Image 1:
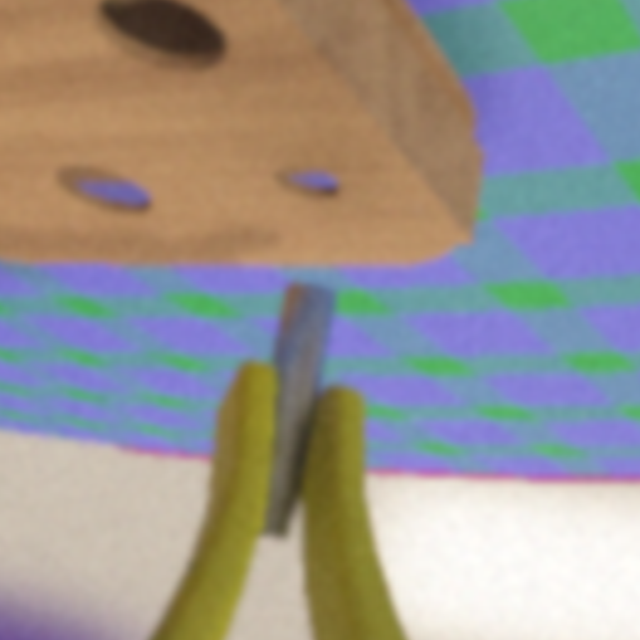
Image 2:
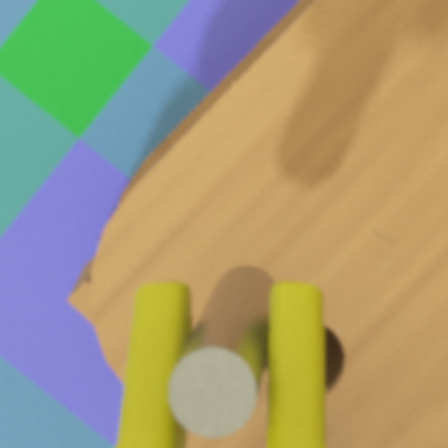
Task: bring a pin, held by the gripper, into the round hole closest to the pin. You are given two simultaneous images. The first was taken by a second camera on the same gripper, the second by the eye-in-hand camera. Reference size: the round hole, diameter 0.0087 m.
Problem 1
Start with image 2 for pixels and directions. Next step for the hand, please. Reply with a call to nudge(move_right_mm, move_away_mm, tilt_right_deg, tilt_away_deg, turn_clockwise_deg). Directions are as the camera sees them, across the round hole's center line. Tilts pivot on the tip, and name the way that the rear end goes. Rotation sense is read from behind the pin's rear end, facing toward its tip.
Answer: nudge(6.5, 9.3, 3, 4, 0)
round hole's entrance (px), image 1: x=306, y=183
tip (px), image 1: x=311, y=290
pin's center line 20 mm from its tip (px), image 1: x=283, y=437
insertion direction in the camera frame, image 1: [0.19, -0.84, 0.51]
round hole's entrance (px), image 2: x=305, y=360
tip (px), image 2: x=246, y=300
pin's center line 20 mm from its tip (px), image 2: x=228, y=350
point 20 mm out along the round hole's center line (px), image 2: x=305, y=431
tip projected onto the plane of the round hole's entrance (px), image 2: x=249, y=272
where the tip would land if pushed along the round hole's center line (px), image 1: x=326, y=221
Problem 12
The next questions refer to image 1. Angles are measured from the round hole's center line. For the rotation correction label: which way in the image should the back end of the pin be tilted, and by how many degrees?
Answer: Left, 2°
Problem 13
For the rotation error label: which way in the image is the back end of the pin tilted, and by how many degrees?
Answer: Right, 2°
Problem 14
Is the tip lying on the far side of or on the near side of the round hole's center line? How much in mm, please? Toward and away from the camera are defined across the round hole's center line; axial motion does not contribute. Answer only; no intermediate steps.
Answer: 10.7 mm to the far side
